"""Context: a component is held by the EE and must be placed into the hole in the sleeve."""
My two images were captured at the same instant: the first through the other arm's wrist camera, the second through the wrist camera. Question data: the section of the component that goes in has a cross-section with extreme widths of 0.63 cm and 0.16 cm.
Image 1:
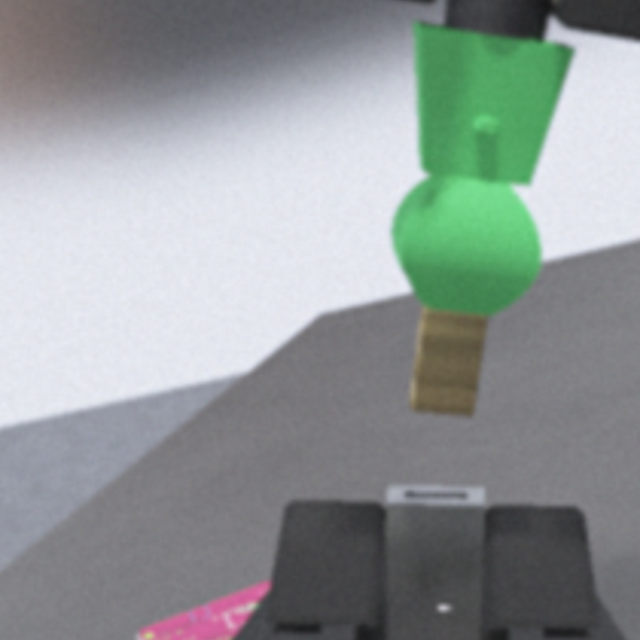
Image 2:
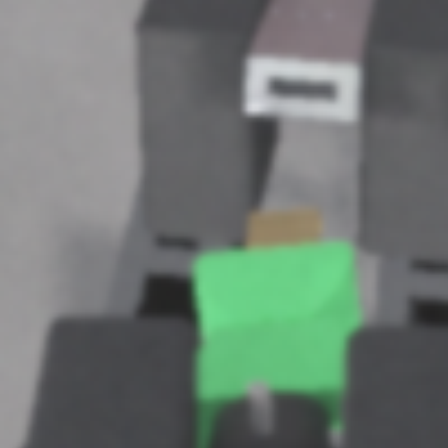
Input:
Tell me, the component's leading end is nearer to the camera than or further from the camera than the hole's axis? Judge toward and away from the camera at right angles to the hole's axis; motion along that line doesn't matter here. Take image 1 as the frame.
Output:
nearer

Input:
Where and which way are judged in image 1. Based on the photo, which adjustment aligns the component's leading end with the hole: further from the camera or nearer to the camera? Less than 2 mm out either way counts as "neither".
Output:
further

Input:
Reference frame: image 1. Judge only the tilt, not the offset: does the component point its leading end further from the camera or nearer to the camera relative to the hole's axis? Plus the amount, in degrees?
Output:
0°
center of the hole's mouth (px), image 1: (436, 495)
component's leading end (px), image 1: (441, 412)
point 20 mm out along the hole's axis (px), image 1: (440, 305)
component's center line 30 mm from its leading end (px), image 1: (485, 97)
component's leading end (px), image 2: (285, 217)
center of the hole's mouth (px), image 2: (302, 89)
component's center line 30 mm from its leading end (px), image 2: (274, 388)
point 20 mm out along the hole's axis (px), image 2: (270, 181)
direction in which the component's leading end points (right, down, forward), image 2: [0.00, -0.50, 0.87]
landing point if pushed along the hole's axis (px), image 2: (302, 165)
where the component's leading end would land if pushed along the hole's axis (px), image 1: (438, 520)
